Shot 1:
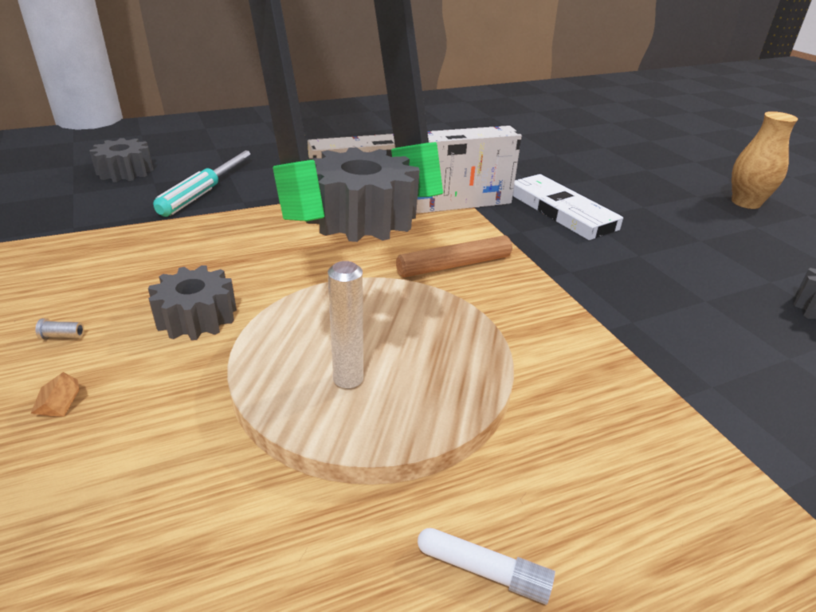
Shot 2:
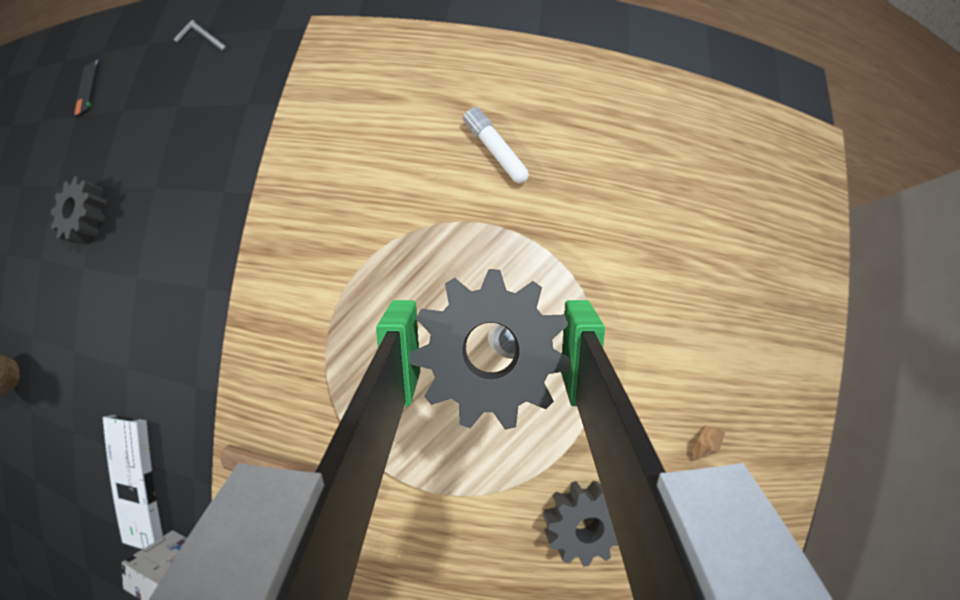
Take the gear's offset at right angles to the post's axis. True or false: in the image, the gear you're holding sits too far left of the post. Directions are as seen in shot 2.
True

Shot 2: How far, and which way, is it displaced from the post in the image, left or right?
8.2 mm left

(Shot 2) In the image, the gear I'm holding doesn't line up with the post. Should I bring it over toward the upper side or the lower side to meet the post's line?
upper

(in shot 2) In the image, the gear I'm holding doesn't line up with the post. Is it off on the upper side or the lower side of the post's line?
lower

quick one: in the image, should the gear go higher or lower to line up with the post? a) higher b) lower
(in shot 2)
a

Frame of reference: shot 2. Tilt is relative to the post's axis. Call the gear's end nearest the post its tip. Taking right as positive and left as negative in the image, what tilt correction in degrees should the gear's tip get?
-2.0°
